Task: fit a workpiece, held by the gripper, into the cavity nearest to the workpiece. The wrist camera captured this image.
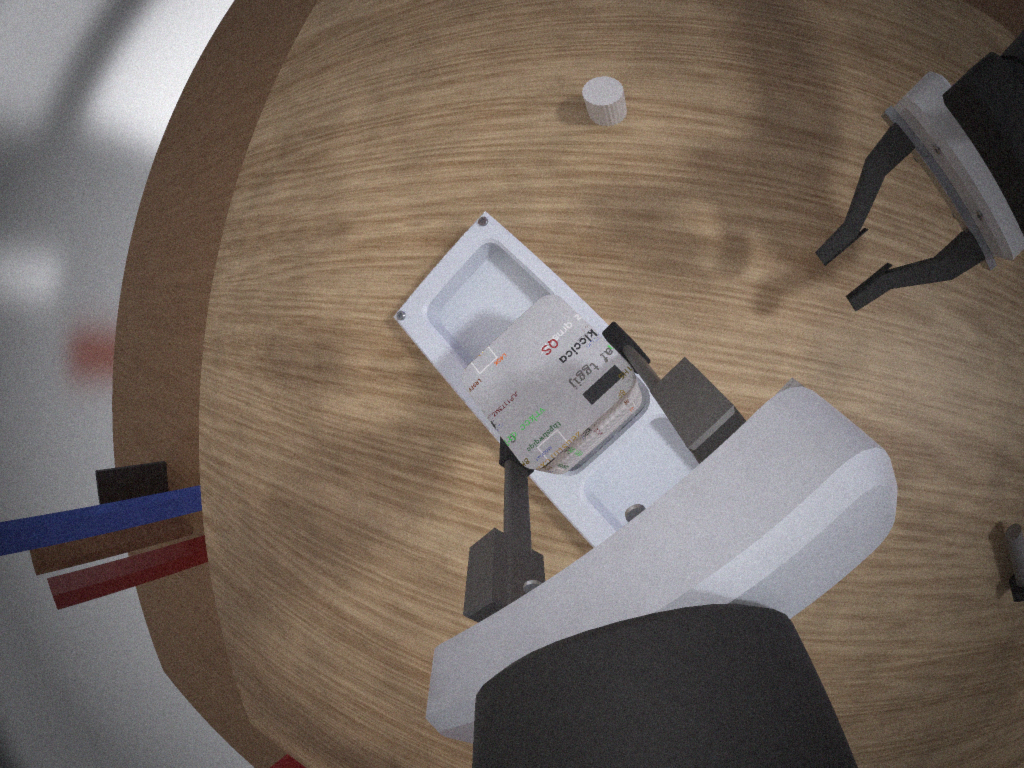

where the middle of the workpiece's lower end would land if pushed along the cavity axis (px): [569, 396]
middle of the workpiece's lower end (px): [565, 397]
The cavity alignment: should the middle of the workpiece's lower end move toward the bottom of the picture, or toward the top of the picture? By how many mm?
0.4 mm down
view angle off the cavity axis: 11 degrees
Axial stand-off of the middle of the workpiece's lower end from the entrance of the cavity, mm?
Unclear from nearly end-on: roughly 1 to 22 mm. A look from the side would help.
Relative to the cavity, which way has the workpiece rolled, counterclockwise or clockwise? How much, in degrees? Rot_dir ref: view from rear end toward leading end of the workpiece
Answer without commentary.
0 degrees
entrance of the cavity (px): [569, 397]
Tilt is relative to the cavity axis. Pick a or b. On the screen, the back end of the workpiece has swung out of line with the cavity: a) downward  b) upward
b
